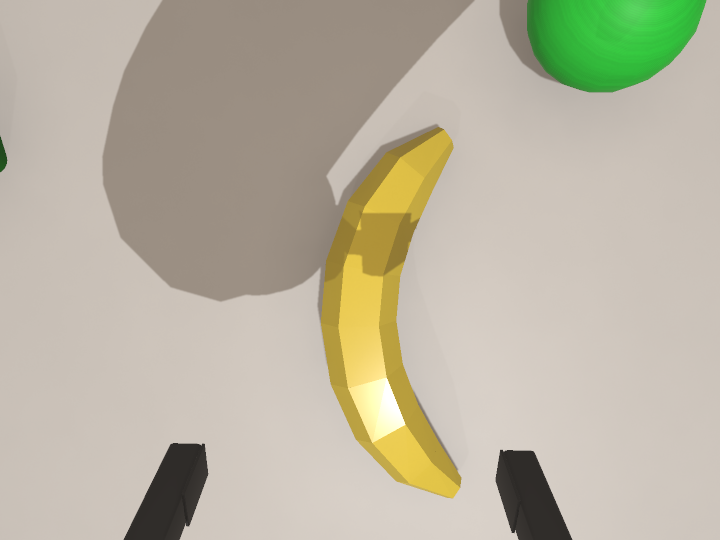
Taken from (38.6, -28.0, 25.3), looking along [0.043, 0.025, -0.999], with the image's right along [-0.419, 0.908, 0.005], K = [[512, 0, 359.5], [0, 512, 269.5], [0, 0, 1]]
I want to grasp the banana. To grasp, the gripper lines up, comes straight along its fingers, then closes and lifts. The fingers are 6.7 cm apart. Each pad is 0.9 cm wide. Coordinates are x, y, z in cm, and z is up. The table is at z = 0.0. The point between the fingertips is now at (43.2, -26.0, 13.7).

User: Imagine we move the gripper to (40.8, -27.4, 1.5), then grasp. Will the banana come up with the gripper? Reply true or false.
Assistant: true

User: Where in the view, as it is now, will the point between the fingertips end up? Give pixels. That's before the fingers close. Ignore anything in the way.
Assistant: (349, 293)

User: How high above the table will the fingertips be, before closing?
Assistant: 1.5 cm

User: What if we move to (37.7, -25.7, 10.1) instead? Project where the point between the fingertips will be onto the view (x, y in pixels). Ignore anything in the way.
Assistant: (440, 250)

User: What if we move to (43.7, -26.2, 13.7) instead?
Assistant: (333, 479)

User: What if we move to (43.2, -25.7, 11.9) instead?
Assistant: (362, 437)

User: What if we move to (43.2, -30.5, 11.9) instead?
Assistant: (200, 363)
